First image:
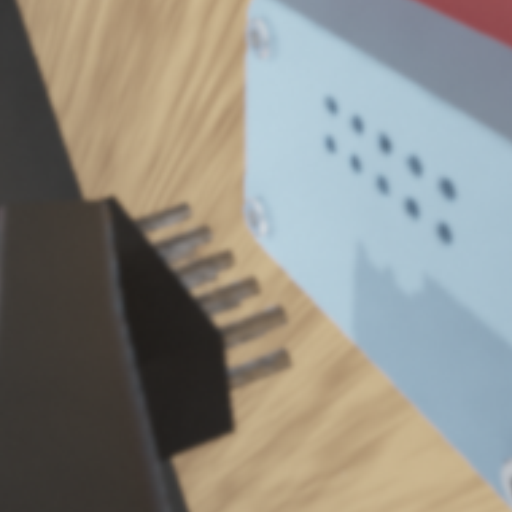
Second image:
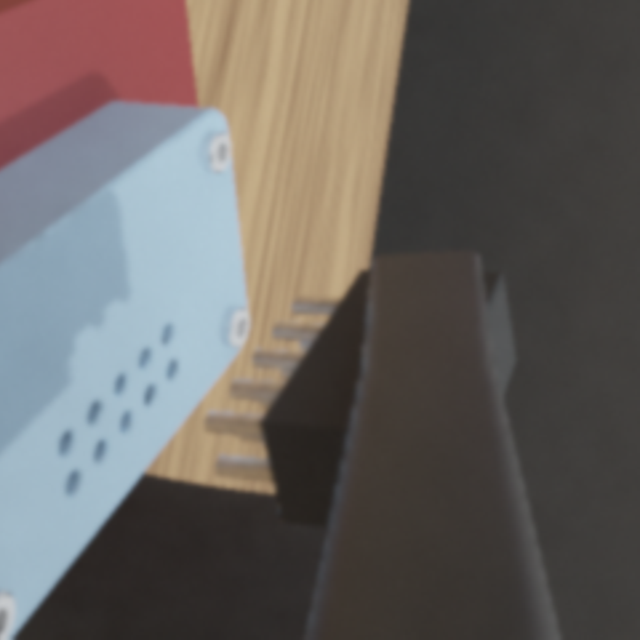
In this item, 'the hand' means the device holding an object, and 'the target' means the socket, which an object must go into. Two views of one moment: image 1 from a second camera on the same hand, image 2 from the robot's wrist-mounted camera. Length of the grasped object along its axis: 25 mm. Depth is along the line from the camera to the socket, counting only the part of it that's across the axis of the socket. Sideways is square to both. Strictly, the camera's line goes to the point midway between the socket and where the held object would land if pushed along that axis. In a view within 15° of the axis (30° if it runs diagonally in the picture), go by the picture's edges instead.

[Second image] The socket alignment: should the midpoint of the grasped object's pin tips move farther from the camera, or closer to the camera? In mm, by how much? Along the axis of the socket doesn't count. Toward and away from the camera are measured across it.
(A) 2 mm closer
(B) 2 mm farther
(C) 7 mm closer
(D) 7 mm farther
D
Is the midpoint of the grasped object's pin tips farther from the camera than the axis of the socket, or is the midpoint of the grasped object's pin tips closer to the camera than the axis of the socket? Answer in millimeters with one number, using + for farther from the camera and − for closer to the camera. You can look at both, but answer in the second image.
-7
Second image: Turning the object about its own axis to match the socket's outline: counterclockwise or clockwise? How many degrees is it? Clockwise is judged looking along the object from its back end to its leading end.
Clockwise, 1°
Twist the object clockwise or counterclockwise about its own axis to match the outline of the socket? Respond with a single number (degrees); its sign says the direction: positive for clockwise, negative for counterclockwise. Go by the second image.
1
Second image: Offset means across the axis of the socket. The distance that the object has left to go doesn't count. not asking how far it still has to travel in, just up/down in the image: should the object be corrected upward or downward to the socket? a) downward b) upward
a
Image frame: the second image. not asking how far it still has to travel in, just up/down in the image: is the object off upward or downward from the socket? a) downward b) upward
b
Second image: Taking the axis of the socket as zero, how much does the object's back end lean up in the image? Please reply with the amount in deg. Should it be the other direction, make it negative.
5
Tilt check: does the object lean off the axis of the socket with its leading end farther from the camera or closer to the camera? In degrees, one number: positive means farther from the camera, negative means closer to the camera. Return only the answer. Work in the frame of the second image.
4
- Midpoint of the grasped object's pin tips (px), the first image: [233, 277]
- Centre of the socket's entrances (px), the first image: [382, 165]
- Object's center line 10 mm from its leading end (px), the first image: [147, 309]
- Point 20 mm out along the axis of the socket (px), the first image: [219, 204]
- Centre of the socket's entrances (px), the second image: [124, 403]
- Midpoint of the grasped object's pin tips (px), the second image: [260, 378]
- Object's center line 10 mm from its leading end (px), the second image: [346, 384]
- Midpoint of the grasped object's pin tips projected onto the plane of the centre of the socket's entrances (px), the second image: [105, 354]
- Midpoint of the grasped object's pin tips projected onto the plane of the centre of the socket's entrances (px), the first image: [389, 236]
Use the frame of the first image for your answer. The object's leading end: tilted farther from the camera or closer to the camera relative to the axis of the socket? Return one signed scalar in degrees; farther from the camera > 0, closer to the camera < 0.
-4
